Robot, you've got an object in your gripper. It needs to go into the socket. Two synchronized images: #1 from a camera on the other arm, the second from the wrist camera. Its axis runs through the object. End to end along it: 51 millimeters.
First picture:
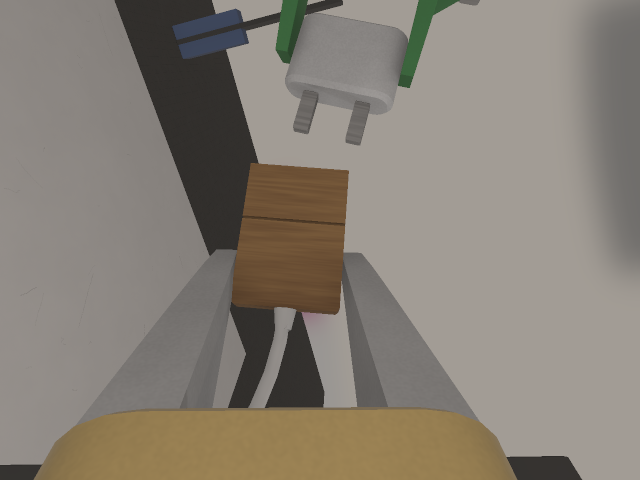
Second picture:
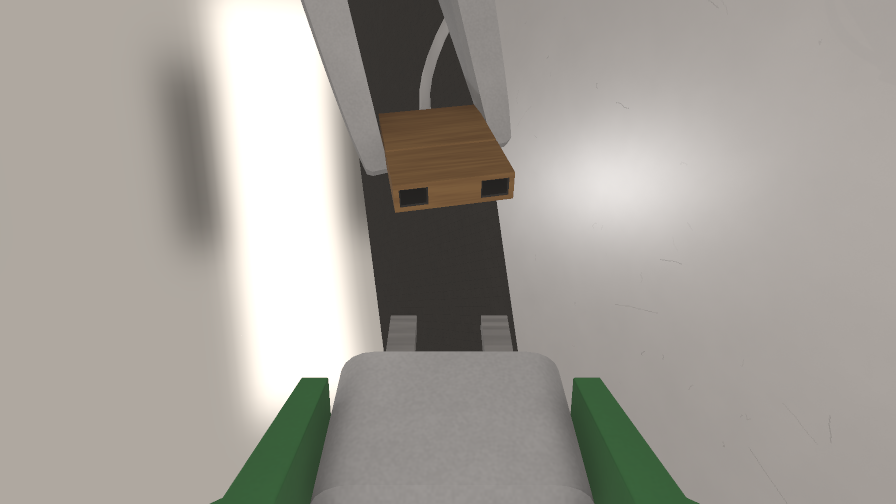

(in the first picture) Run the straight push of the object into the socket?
No. Tilt the object's tail end 10° left and 8° away from the camera, pivoting on its tip. Move the object 8.3 mm left and 18.7 mm toward the camera. Then push it straight in.

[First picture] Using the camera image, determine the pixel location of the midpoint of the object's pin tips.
(326, 136)

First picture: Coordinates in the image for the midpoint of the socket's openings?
(300, 172)

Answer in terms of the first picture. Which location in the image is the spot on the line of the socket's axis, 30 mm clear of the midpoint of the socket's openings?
(308, 99)

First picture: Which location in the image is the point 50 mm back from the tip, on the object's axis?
(355, 32)

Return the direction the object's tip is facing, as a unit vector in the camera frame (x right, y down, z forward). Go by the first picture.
[-0.25, 0.95, -0.19]

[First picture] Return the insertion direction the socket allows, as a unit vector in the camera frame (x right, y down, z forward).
[-0.08, 0.95, -0.32]

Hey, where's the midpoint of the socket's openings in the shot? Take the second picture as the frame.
(454, 192)

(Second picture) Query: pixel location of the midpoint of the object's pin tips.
(448, 320)

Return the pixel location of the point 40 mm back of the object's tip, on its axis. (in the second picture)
(451, 466)

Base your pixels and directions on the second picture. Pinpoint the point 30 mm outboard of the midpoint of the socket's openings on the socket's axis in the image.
(481, 264)

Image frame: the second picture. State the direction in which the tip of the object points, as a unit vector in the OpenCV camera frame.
[0.00, -0.54, 0.84]

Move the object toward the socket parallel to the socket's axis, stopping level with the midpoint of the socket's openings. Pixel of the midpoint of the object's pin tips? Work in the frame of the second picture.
(431, 252)

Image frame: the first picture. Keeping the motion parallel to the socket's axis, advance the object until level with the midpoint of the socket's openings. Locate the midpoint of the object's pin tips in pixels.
(320, 197)
